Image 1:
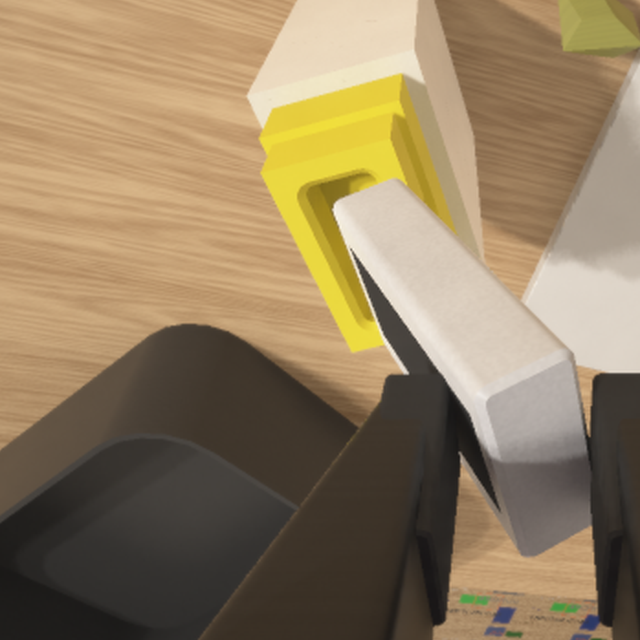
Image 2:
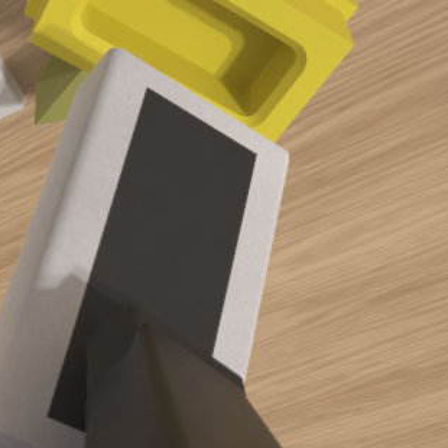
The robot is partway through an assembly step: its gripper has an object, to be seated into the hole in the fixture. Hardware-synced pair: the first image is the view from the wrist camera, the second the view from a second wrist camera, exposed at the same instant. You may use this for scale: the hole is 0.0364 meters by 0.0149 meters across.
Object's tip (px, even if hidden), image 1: (391, 266)
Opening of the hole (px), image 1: (369, 256)
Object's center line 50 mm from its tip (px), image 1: (501, 406)
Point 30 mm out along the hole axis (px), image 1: (357, 343)
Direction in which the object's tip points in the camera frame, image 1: [-0.45, -0.51, 0.73]
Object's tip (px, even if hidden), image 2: (184, 119)
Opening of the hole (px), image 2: (189, 43)
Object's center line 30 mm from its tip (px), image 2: (143, 271)
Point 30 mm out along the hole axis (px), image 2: (194, 135)
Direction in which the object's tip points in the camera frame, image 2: [0.26, -0.88, 0.39]
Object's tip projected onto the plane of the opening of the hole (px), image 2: (183, 85)
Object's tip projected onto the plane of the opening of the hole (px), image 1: (394, 235)
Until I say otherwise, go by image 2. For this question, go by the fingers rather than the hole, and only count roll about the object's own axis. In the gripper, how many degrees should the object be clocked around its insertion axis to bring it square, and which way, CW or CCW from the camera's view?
10.3° CW
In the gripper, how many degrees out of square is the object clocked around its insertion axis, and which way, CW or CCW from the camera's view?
10.3° CCW
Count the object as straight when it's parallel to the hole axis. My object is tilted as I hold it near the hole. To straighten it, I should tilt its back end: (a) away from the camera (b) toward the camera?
b
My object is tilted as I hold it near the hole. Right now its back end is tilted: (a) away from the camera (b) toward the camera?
a
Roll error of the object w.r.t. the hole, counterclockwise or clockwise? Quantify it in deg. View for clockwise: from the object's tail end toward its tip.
Clockwise, 3.2°
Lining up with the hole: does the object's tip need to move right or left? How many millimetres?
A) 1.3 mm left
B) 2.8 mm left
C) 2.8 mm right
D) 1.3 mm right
D
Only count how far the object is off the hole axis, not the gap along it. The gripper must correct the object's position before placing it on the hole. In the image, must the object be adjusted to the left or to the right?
To the right
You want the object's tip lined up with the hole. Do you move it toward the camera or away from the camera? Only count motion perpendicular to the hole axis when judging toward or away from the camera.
Toward
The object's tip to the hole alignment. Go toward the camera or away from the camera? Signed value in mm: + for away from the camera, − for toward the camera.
-7.6
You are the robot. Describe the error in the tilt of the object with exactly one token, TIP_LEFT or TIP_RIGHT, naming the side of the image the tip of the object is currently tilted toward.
TIP_RIGHT
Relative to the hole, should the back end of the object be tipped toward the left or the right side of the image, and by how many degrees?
Toward the right side, 13.7 degrees
